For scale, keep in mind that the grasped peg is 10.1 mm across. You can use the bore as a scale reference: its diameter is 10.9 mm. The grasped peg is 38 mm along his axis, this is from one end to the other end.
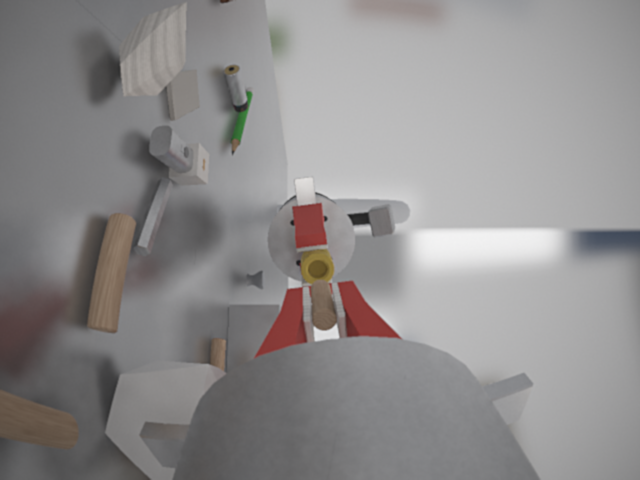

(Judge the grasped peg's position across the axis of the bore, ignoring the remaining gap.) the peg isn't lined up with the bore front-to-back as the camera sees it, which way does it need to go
forward, toward the camera
